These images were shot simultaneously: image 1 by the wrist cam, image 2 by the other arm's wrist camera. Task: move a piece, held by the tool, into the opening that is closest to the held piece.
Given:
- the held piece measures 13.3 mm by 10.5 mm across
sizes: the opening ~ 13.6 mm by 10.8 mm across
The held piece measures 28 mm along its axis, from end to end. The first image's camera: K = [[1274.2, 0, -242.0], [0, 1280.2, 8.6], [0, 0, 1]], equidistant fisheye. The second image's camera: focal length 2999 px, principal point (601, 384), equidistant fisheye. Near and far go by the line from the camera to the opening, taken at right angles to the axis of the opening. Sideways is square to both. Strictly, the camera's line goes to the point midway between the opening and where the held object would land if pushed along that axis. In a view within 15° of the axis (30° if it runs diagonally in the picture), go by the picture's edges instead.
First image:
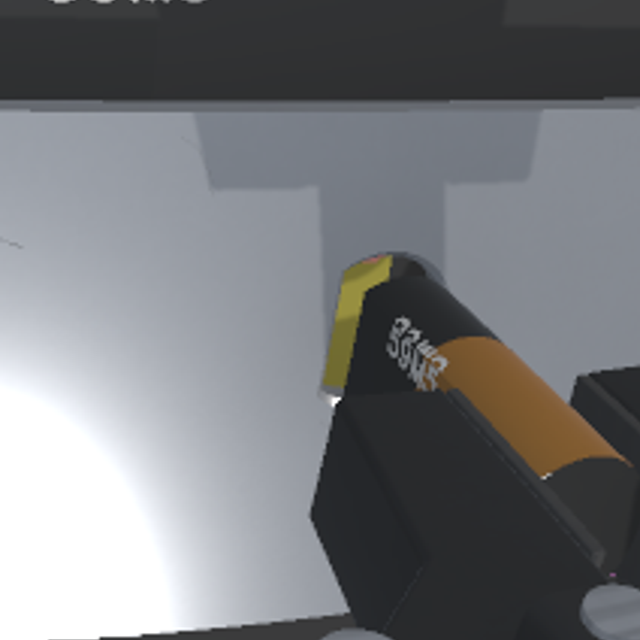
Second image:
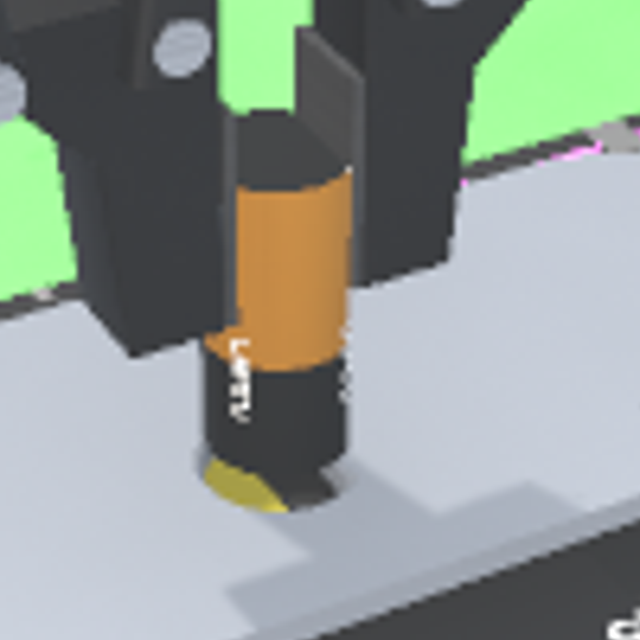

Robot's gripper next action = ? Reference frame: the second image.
It's lined up and straight, so guide it straight in.
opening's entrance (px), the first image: (376, 332)
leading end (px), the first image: (392, 349)
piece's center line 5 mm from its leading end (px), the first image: (417, 378)
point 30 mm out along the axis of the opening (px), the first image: (552, 532)
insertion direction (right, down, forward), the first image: [0.01, -0.22, 0.97]
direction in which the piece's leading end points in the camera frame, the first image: [0.01, -0.22, 0.97]
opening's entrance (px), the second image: (279, 458)
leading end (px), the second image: (279, 429)
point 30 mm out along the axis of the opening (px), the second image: (277, 164)
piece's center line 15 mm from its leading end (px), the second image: (278, 285)
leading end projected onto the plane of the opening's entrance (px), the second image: (279, 458)
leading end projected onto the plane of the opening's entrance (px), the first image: (376, 332)
